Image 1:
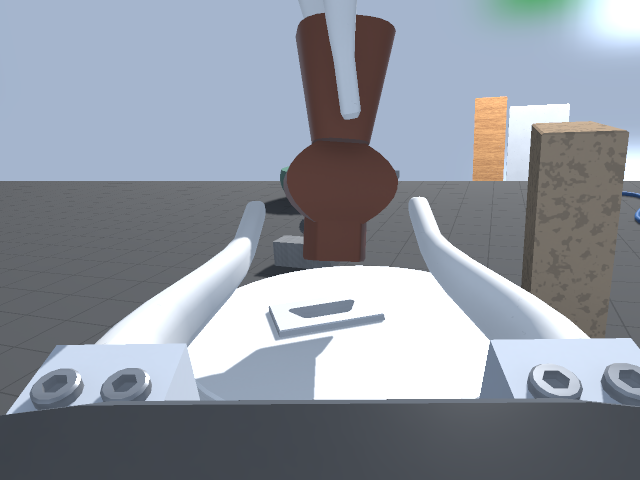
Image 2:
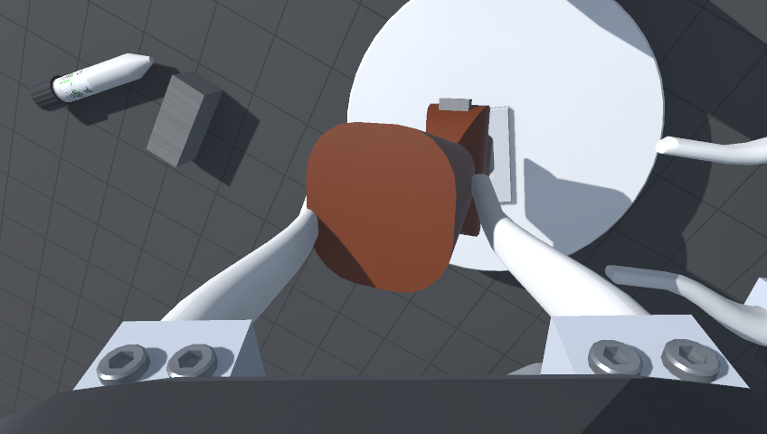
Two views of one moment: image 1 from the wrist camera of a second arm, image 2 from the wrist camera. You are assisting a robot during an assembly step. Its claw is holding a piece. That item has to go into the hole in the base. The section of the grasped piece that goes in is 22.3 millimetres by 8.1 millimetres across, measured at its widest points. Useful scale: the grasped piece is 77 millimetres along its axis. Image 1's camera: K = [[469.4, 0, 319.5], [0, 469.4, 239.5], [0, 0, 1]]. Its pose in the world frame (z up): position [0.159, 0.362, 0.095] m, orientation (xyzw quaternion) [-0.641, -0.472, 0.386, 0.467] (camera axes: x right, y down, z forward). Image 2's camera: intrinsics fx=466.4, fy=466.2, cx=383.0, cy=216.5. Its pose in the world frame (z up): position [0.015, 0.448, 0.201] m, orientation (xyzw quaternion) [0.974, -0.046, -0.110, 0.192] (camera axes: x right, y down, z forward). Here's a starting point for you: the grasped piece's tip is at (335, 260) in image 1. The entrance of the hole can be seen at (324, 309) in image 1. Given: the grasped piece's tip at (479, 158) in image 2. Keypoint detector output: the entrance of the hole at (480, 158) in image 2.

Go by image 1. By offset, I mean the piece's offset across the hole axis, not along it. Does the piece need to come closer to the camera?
Yes.

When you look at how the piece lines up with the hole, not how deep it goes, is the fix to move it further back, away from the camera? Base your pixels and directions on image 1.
No

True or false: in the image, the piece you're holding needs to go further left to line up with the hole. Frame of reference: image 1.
True

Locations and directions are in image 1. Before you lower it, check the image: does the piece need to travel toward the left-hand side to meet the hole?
Yes

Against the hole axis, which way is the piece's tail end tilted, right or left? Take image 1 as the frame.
Right

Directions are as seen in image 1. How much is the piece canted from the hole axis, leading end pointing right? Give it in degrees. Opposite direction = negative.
-5

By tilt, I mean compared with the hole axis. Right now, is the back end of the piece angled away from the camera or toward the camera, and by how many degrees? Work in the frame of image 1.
Away from the camera, 16 degrees

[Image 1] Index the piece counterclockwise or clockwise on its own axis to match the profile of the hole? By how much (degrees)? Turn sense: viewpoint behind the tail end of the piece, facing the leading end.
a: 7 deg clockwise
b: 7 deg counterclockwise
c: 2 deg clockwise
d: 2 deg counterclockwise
b

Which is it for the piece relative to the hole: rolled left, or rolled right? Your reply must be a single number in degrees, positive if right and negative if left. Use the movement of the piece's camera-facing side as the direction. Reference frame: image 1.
-7
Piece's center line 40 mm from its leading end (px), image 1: (340, 144)
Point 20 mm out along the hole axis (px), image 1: (321, 255)
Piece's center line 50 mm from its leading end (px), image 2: (425, 184)
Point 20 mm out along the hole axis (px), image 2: (479, 174)
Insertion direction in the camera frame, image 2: [0.20, -0.38, 0.90]
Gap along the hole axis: 17.3 mm
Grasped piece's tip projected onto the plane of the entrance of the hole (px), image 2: (479, 145)
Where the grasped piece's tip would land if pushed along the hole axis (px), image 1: (338, 307)
